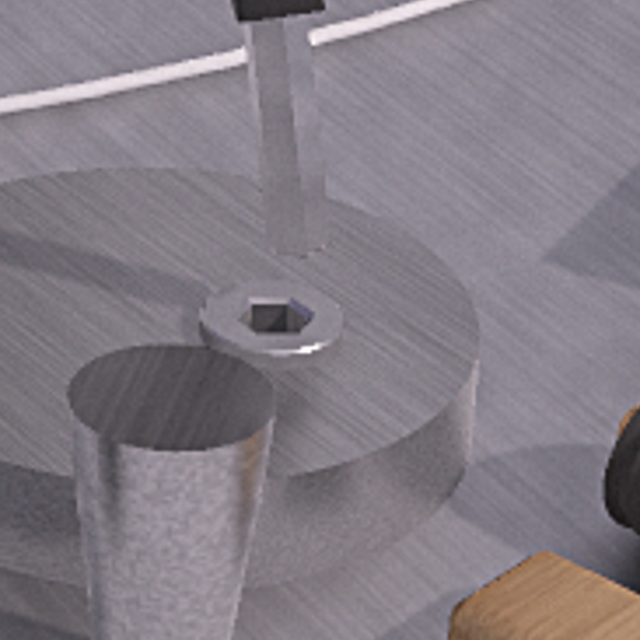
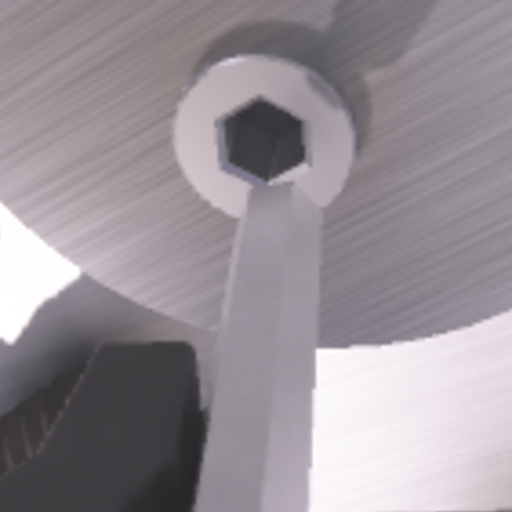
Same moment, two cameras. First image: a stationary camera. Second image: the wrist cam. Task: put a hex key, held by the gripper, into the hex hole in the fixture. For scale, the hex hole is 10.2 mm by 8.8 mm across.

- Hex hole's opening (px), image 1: [273, 315]
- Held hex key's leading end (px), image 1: [299, 244]
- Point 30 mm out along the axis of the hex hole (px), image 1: [284, 124]
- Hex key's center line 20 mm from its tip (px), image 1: [285, 115]
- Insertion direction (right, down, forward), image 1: [-0.03, 0.90, 0.43]
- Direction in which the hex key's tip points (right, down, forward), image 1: [0.11, 0.92, 0.38]
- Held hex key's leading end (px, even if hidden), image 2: [280, 217]
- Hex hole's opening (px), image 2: [263, 144]
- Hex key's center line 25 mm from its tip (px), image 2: [267, 323]
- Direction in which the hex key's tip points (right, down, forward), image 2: [-0.01, -0.54, 0.84]
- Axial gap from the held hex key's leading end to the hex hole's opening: 9.8 mm
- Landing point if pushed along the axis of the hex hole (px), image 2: [288, 173]
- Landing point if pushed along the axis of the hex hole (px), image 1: [295, 305]
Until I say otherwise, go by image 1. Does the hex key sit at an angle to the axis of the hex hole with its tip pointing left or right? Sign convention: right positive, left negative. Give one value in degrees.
9
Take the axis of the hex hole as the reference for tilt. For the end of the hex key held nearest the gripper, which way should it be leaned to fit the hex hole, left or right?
right
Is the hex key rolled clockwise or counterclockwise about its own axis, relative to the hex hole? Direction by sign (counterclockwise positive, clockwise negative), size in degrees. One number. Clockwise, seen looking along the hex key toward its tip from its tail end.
-21
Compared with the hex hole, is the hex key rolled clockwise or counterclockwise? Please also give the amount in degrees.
21° clockwise
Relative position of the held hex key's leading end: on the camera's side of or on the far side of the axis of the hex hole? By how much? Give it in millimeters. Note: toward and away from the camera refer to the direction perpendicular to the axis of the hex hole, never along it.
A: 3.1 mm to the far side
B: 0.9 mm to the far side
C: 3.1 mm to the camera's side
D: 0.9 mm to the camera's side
A
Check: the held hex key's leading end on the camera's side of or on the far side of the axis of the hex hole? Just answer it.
Far side
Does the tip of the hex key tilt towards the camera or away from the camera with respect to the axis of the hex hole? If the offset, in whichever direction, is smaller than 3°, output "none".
none
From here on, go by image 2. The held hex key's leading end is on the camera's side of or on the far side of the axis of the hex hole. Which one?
Far side
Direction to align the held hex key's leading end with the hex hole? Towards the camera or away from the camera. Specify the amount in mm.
2.8 mm towards
